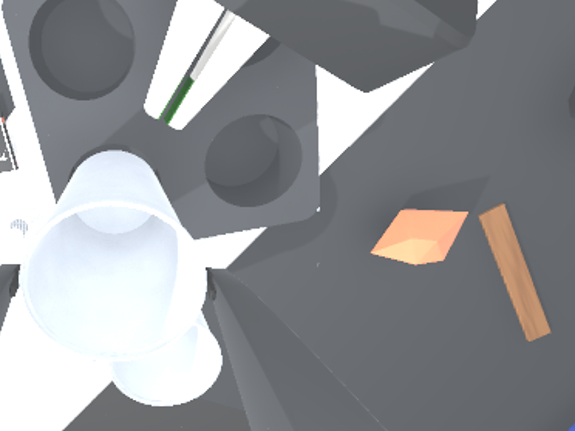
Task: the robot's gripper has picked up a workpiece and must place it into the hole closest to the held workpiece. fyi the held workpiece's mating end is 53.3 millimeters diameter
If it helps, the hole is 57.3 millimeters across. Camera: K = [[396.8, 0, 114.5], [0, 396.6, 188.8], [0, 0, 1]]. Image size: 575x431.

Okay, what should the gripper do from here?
It's lined up and straight, so push it straight in.
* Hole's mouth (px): (114, 189)
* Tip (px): (114, 194)
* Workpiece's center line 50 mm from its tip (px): (113, 232)
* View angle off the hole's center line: 21°
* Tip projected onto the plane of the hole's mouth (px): (114, 189)
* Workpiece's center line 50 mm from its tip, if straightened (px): (113, 232)
